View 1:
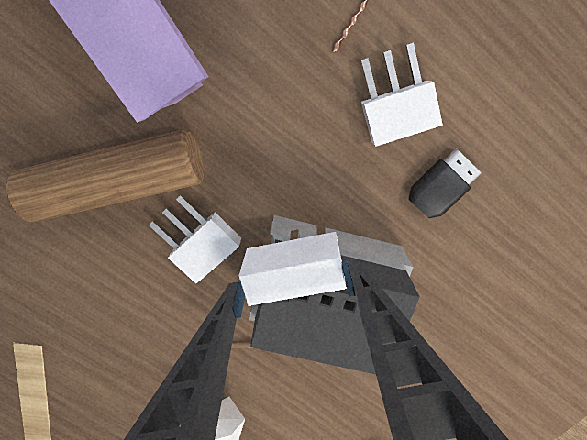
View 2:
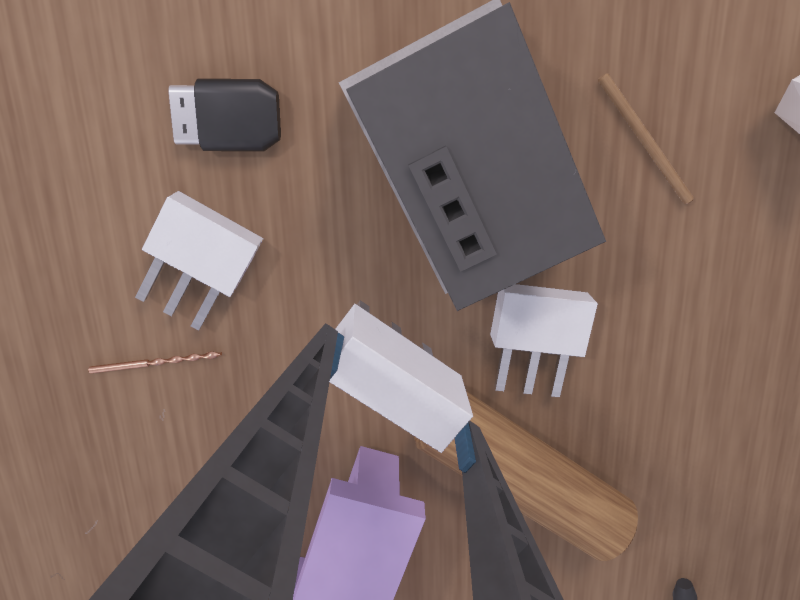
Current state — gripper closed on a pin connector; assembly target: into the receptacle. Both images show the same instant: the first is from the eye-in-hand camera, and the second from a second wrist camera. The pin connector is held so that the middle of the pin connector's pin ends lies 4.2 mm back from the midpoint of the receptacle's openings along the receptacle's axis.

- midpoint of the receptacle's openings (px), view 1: (326, 300)
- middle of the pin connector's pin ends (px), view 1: (295, 233)
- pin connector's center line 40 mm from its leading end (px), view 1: (293, 276)
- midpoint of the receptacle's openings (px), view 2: (453, 211)
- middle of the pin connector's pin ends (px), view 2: (392, 329)
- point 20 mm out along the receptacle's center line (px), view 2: (460, 226)
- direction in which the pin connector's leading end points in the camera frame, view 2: [-0.04, -0.33, 0.94]
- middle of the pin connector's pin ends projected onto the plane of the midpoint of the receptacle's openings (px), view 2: (392, 323)
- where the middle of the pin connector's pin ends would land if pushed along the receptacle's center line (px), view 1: (295, 230)
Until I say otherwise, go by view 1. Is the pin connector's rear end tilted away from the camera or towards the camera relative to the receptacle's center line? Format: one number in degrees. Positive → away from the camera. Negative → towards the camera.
1
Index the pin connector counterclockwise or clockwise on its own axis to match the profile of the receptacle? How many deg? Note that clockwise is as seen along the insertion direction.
clockwise, 27°
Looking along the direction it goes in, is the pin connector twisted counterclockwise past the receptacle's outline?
Yes.
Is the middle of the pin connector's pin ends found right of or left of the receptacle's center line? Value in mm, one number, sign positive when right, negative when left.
-12.5
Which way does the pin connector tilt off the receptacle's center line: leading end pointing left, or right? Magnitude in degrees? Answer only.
right, 1°
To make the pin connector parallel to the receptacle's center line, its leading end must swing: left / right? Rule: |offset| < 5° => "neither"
neither
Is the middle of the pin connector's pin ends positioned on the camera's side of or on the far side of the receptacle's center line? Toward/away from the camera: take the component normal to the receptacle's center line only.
camera's side
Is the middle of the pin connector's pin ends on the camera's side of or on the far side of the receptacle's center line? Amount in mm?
camera's side, 38.6 mm
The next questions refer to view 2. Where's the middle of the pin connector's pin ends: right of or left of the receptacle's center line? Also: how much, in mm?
left, 24.0 mm
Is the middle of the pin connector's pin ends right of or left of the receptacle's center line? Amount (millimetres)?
left, 24.0 mm
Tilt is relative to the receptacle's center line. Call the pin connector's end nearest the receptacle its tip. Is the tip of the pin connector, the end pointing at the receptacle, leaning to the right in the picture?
No
